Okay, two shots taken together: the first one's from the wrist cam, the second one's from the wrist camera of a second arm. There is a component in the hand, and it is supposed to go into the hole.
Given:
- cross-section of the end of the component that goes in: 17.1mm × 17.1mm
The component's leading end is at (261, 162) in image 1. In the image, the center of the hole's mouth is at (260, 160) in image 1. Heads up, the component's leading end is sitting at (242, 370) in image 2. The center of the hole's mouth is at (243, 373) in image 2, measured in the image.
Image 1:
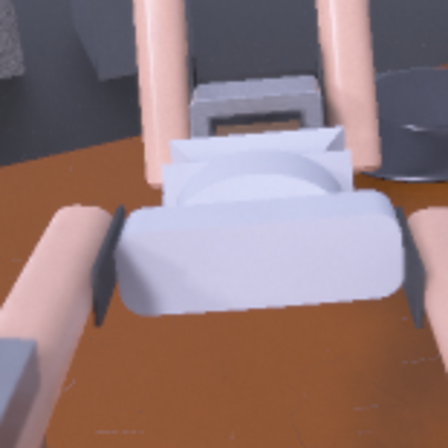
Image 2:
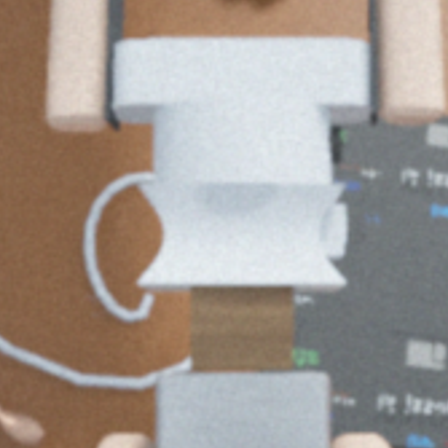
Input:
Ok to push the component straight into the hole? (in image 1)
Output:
Yes. It's lined up and straight, so guide it straight in.
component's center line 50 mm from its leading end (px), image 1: (259, 249)
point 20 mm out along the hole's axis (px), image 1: (259, 190)
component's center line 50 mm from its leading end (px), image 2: (242, 89)
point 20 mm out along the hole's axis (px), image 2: (243, 258)
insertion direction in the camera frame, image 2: [0.00, 1.00, -0.05]
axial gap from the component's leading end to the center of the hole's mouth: 1 mm
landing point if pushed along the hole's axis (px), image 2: (242, 373)
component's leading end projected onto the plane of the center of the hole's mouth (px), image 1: (261, 161)
